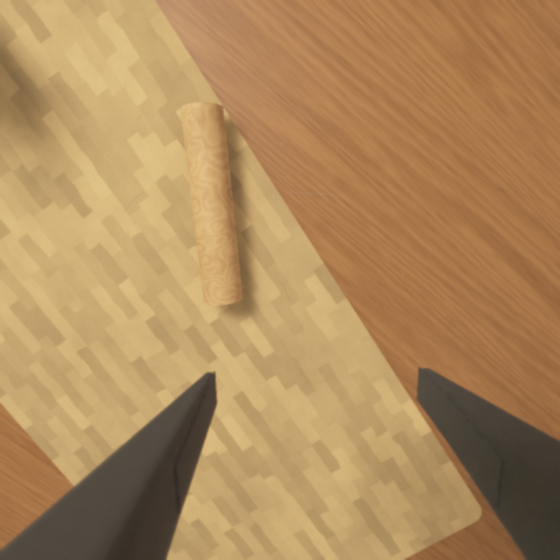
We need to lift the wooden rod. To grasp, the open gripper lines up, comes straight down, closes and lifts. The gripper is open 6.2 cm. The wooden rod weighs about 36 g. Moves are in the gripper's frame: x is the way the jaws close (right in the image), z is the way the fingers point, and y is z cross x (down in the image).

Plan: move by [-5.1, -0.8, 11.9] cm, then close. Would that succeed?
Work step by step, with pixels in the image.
Open fingertips: [168, 285] and [265, 283]
Their height above the table: 2.2 cm
Way in: clear.
The fingers overlap it by 0.4 cm from their tips.
They meet a corner or a slope.
That's too steep for friction to hold.
Answer: No.
